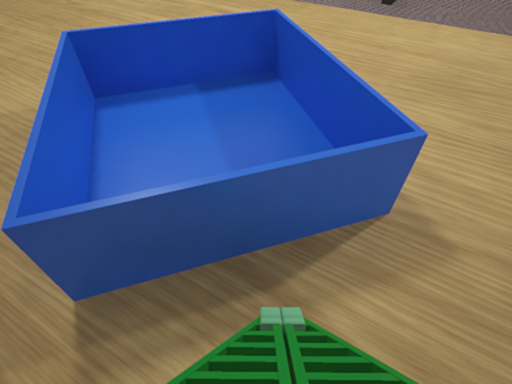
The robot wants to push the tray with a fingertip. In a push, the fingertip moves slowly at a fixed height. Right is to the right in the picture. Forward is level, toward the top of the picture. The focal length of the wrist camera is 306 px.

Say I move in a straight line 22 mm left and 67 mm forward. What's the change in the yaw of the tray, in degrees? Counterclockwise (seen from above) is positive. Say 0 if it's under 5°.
0

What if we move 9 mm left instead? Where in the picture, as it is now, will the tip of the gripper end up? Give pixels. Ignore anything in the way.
[258, 327]

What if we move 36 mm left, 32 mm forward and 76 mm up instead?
[179, 142]
